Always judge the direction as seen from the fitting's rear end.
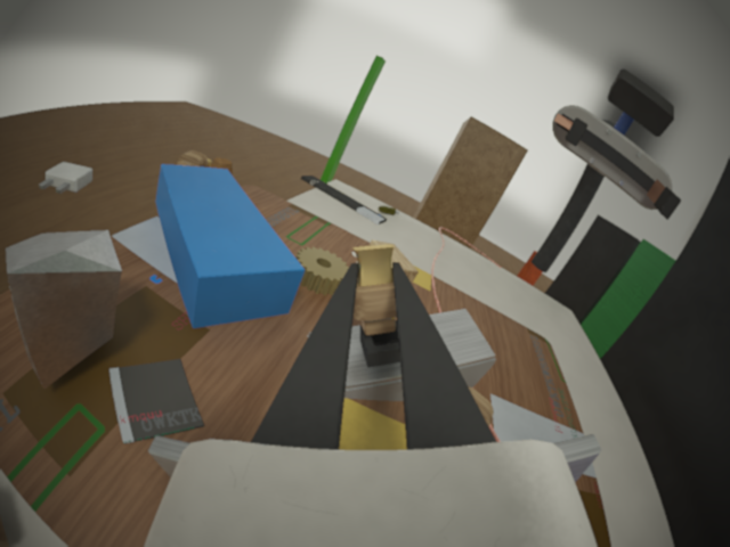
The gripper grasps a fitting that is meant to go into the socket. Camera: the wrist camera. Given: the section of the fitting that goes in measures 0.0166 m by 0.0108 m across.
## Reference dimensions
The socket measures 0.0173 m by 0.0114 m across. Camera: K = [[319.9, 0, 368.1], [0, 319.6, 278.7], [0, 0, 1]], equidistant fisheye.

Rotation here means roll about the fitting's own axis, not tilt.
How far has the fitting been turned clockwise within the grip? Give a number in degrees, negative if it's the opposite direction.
-12.7
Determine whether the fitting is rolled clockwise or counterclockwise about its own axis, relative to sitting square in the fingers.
counterclockwise
